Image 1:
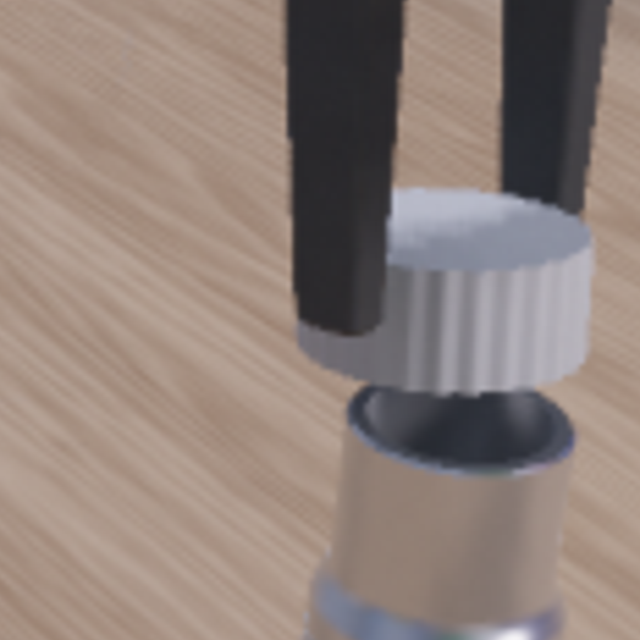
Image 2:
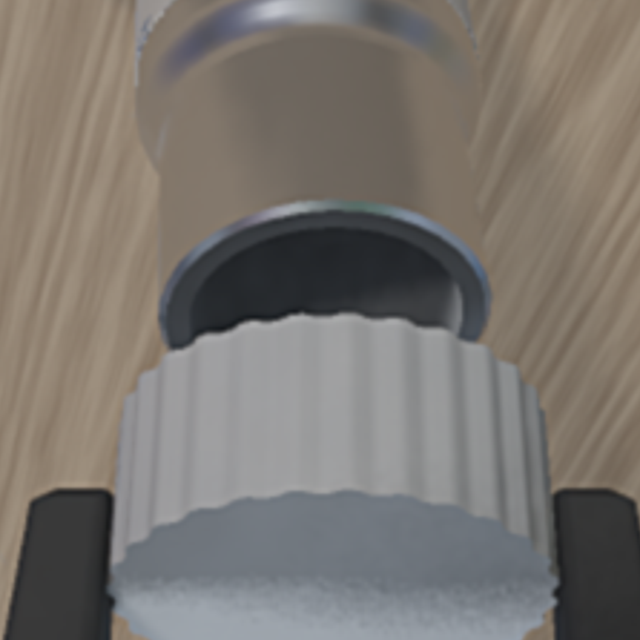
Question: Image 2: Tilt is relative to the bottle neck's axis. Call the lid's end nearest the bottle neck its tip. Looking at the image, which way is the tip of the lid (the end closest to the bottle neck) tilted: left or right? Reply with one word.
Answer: right

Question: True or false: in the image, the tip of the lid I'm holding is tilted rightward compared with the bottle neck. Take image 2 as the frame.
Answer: True

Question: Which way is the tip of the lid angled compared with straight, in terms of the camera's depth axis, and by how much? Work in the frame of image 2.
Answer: Toward the camera, 7°

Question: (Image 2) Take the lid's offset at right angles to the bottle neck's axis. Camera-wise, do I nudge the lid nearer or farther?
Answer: nearer
